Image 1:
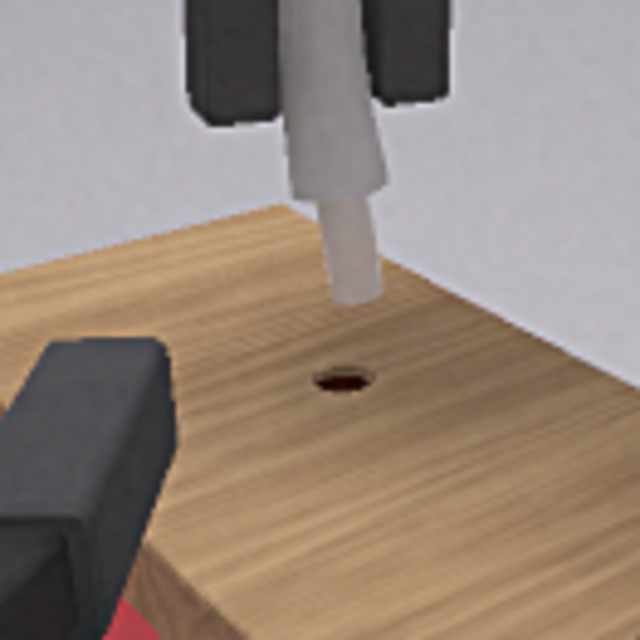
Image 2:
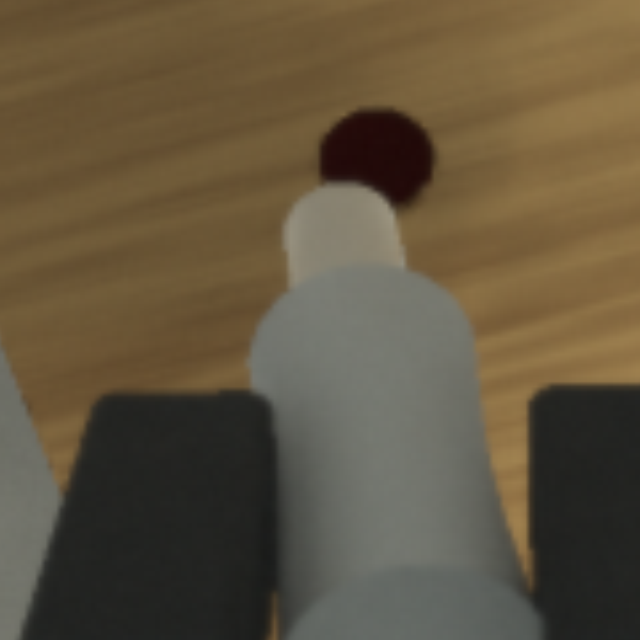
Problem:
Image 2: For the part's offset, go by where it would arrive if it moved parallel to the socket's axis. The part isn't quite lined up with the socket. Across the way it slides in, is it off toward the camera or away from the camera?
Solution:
toward

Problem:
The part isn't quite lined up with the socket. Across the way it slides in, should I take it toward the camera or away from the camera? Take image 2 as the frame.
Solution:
away

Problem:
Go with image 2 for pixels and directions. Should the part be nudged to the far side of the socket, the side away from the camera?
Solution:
Yes

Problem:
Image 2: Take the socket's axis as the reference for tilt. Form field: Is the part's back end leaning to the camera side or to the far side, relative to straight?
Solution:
The back end leans 4° to the far side.

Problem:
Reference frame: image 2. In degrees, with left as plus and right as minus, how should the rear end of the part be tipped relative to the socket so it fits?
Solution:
+7°

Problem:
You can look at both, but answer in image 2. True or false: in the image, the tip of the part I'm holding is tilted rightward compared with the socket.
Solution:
False

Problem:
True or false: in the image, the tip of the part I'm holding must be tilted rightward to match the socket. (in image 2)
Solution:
True

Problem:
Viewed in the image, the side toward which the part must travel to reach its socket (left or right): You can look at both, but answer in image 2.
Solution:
Right

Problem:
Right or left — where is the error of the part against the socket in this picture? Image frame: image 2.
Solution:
Left
